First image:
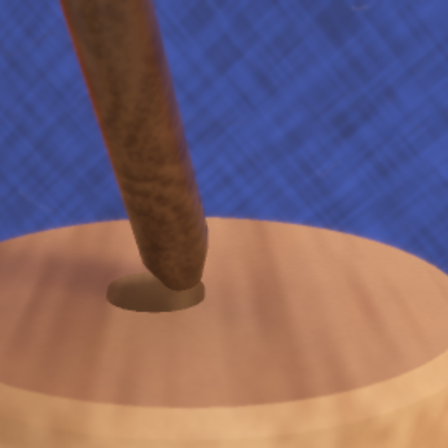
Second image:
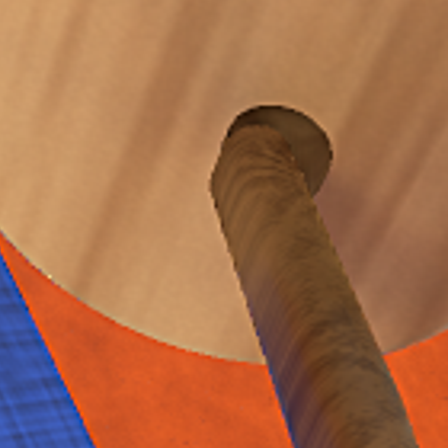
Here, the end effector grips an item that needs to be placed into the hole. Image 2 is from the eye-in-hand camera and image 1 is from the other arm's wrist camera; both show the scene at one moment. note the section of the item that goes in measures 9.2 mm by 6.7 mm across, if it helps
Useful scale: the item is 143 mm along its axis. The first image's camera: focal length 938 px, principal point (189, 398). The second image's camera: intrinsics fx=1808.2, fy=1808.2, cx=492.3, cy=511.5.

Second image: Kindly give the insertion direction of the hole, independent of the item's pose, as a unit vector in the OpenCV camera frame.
[0.10, -0.75, 0.65]
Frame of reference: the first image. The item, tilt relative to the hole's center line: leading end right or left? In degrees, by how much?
12° right
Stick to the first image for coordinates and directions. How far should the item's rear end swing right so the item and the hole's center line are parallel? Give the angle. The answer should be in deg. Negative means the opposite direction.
12
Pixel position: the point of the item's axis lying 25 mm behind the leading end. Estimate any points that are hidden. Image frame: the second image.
(287, 266)
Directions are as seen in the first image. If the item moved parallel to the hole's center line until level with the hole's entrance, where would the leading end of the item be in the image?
(183, 293)
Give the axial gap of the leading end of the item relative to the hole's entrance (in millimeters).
2.3
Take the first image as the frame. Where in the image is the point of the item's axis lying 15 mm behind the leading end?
(148, 149)
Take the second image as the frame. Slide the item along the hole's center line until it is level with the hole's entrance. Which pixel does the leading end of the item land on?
(249, 142)
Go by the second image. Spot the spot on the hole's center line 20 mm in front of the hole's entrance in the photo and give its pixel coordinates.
(233, 300)
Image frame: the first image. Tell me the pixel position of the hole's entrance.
(156, 291)
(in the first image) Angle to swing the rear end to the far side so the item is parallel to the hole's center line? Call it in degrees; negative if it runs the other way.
24
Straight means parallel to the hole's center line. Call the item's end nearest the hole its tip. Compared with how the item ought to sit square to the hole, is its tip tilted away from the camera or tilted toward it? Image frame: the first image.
Away from the camera
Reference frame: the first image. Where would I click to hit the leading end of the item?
(183, 272)
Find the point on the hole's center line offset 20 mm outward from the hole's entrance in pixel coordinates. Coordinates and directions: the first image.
(152, 89)
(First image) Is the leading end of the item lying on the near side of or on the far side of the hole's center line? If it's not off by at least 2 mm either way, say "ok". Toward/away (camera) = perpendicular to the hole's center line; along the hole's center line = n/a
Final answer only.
ok
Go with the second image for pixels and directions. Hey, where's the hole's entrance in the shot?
(275, 158)
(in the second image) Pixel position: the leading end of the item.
(245, 156)
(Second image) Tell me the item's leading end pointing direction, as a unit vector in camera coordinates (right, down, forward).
[-0.25, -0.52, 0.81]
